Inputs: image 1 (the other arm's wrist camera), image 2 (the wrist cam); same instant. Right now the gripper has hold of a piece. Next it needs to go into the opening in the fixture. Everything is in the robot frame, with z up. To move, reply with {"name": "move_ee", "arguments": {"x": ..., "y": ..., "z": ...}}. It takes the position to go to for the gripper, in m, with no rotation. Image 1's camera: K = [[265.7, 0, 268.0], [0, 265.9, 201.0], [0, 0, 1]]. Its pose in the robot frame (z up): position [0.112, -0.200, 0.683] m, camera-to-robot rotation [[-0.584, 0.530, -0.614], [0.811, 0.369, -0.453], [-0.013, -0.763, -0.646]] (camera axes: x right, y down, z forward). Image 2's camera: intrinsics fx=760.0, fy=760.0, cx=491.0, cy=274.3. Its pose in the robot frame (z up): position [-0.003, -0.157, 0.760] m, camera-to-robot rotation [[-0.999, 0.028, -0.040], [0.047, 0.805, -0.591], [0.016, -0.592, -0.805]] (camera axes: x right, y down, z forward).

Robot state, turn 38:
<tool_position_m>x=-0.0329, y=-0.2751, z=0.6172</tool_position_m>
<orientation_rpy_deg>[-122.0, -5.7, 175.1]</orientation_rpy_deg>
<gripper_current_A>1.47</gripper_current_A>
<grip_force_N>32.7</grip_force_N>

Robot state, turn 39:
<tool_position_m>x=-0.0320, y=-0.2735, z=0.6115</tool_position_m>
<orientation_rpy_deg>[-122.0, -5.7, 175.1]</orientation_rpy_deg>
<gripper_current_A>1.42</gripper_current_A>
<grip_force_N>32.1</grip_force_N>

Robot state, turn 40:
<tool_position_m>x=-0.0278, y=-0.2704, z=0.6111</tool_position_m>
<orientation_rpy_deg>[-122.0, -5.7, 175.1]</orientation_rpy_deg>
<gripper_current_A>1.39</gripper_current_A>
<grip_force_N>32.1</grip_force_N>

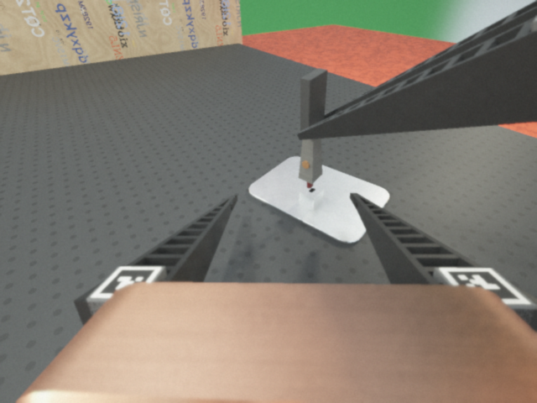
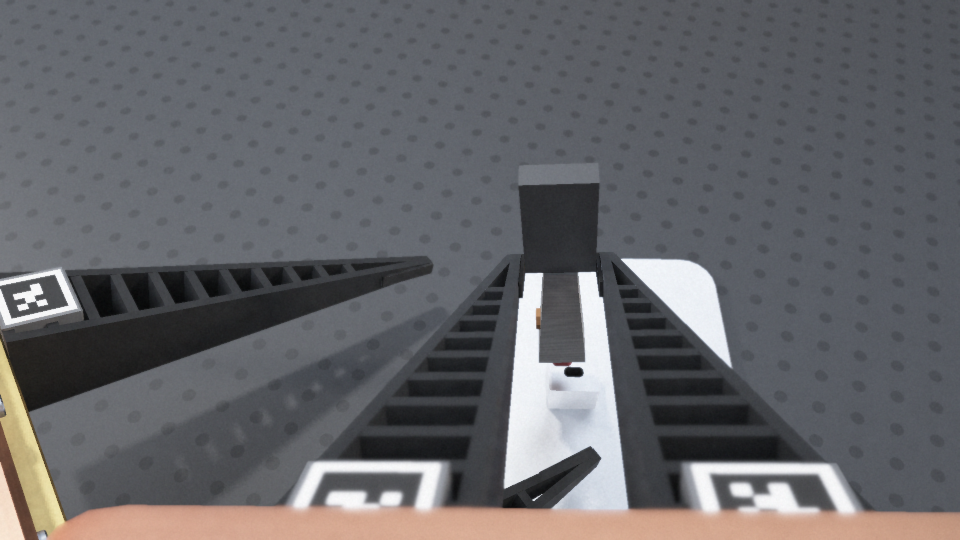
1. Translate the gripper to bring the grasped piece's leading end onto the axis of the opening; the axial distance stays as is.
{"name": "move_ee", "arguments": {"x": -0.0320, "y": -0.2704, "z": 0.6111}}
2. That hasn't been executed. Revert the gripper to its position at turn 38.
{"name": "move_ee", "arguments": {"x": -0.0329, "y": -0.2751, "z": 0.6172}}
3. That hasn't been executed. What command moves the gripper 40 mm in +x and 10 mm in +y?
{"name": "move_ee", "arguments": {"x": 0.0122, "y": -0.2604, "z": 0.6111}}
